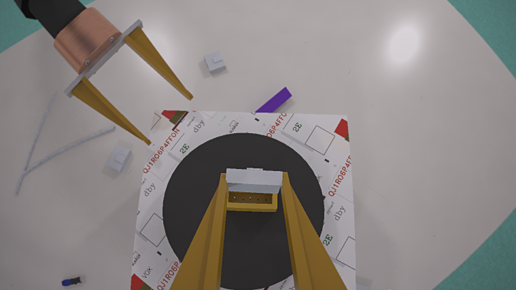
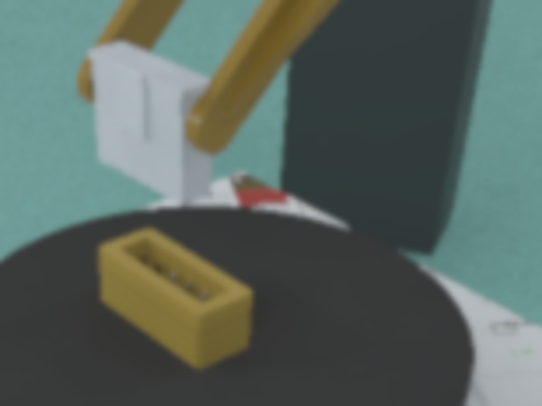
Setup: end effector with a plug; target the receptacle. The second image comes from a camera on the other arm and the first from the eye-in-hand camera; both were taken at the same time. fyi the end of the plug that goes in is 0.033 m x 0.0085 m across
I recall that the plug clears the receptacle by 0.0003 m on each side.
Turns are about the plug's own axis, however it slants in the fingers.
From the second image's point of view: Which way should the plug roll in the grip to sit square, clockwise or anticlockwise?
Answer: Anticlockwise
